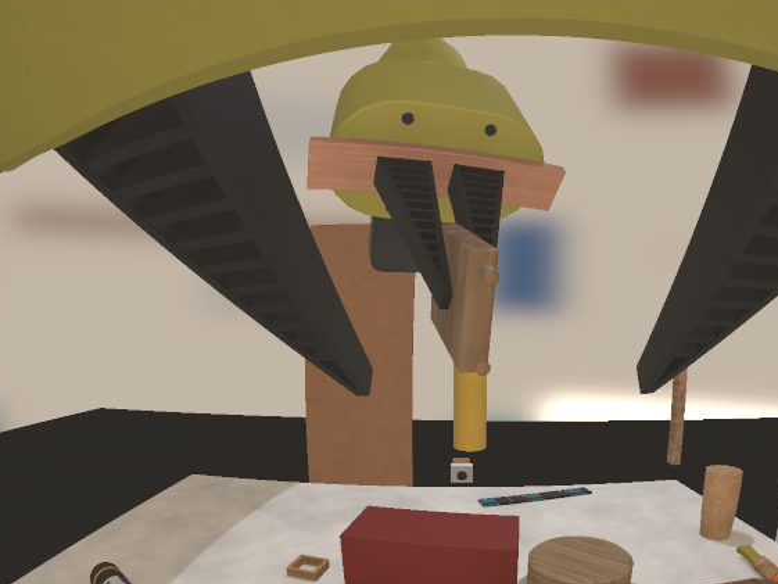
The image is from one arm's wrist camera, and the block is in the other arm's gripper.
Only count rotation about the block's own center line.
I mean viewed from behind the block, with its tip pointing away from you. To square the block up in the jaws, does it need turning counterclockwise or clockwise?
counterclockwise
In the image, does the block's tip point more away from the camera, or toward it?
toward
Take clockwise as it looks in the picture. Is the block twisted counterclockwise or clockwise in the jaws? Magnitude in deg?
4° counterclockwise
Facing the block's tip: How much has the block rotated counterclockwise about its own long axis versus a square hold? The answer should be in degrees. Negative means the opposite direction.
4
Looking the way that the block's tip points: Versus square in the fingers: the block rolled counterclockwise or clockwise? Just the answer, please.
clockwise
